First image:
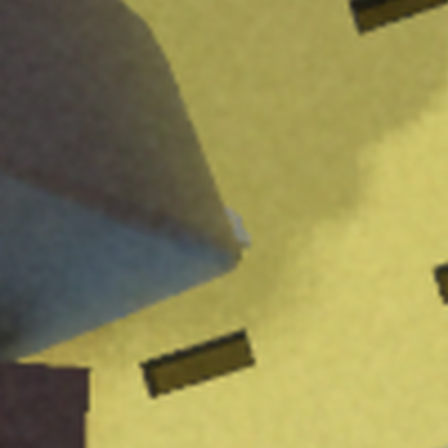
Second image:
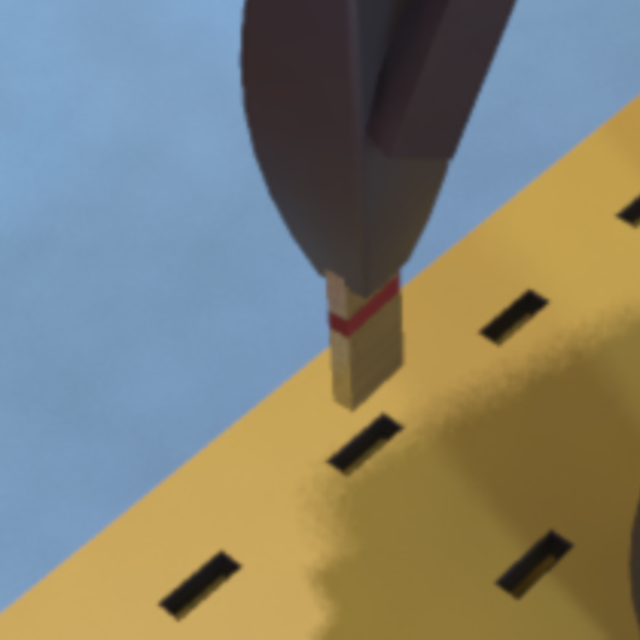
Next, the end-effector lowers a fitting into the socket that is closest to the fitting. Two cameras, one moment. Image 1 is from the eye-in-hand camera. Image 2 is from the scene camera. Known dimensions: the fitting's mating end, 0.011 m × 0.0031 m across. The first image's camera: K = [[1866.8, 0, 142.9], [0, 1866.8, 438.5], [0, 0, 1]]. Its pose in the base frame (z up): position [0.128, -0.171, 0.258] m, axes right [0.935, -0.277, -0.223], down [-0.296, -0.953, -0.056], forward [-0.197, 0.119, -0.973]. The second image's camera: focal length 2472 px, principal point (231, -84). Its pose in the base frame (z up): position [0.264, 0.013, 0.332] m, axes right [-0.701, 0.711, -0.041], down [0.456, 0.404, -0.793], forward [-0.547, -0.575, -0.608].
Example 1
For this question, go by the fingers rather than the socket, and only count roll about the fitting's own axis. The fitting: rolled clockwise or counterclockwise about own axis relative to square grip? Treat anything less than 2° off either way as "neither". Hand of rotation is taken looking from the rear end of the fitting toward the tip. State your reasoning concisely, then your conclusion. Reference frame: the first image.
Across its tip, its midline runs from (188, 239) to (199, 268)
Square in the fingers, that would run from (194, 238) to (193, 269)
So it's rolled about 25° counterclockwise
Answer: counterclockwise
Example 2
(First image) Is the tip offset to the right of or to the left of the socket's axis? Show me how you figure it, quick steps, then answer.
Tip at (193, 254), socket at (197, 364)
Gap along the axis ≈ 22.4 mm
Pushed straight in, it lands at (235, 286)
Its miss has a component of 38.7 px right
Scale that way ≈ 9.31 px/mm
Offset = 38.7 / 9.31 = 4.2 mm
Answer: right
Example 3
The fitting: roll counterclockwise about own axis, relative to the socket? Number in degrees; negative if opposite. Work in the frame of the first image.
4
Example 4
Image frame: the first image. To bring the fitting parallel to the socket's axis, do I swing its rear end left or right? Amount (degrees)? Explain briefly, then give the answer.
Tip at (193, 254)
50 mm back along its center line: (44, 191)
If it were straight, that would be at (48, 141)
The difference has a component of 4.4 px left
At about 14.21 px/mm, that's 4.4 / 14.21 = 0.3 mm
Its rear end leans asin(0.3 / 50) = 0° that way
Answer: 0°
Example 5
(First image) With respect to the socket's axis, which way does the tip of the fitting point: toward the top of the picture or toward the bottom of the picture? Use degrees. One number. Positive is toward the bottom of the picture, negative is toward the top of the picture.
-4
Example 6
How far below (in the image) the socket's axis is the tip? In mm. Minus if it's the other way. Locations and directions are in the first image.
-8.1
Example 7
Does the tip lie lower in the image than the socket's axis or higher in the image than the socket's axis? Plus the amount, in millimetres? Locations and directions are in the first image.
higher, 8.1 mm
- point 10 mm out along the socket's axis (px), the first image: (177, 354)
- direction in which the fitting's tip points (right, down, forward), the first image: [0.23, -0.01, 0.97]
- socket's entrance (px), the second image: (365, 444)
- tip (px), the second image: (369, 384)
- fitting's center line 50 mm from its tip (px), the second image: (353, 80)
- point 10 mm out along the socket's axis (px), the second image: (364, 395)
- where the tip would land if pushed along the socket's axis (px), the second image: (370, 496)
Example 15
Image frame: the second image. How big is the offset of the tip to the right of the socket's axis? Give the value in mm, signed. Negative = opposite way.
0.6
